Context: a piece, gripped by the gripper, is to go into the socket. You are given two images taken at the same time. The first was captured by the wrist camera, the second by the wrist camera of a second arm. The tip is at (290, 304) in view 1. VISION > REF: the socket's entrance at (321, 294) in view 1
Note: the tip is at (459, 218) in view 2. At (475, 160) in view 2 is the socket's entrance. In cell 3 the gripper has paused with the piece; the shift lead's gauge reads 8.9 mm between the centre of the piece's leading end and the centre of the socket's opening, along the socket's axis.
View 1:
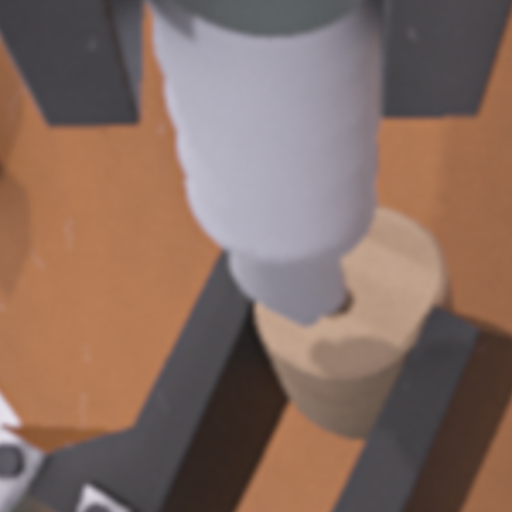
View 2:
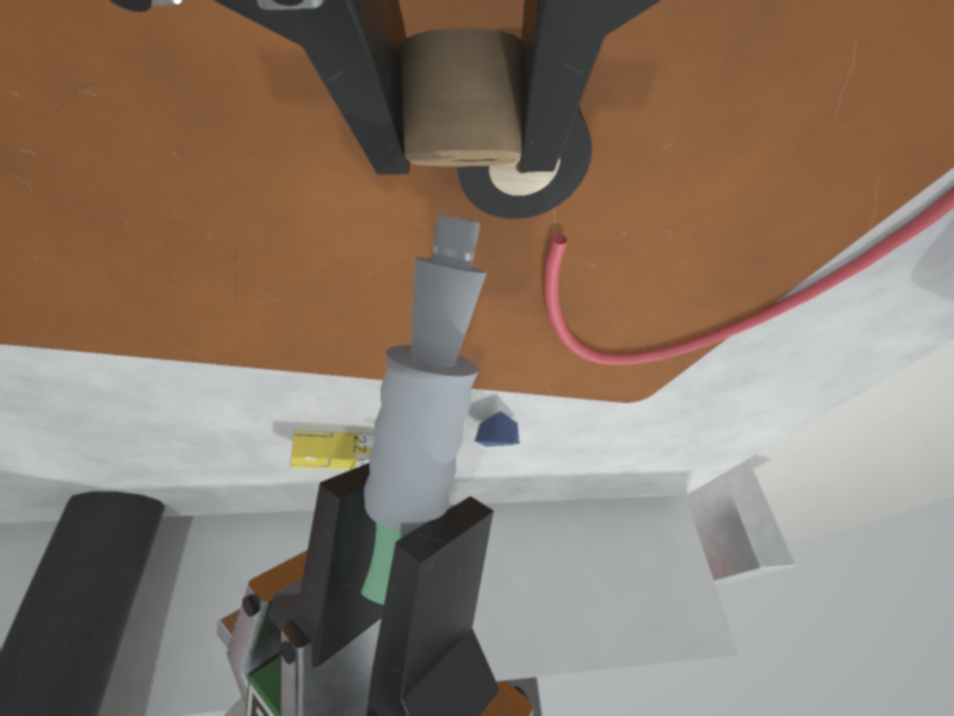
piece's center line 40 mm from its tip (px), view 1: (271, 74)
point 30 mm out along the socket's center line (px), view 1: (260, 111)
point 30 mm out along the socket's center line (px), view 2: (476, 338)
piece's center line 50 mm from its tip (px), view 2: (407, 491)
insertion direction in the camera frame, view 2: [-0.01, -0.95, -0.30]
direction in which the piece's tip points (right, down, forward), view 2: [0.20, -0.94, -0.29]
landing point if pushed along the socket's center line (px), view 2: (458, 157)
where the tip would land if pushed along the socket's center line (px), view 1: (307, 348)
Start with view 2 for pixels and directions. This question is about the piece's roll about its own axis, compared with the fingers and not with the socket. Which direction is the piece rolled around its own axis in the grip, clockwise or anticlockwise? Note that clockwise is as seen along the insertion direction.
clockwise
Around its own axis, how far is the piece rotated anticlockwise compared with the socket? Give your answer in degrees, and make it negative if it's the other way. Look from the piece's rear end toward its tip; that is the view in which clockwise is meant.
5
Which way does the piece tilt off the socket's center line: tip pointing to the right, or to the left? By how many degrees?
right, 12 degrees
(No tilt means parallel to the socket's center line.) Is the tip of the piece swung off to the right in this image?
Yes.
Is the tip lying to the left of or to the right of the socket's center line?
left
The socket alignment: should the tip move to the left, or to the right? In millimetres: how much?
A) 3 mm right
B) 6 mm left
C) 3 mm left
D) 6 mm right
A
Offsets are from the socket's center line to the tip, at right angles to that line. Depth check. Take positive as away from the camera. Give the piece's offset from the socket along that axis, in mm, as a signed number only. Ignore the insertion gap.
-6
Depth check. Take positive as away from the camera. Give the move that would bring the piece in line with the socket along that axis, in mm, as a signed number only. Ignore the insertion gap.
+6
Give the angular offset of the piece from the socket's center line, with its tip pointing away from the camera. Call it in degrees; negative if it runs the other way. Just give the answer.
0
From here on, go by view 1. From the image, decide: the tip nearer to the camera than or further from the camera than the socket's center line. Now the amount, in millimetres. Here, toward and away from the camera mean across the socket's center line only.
nearer, 6 mm
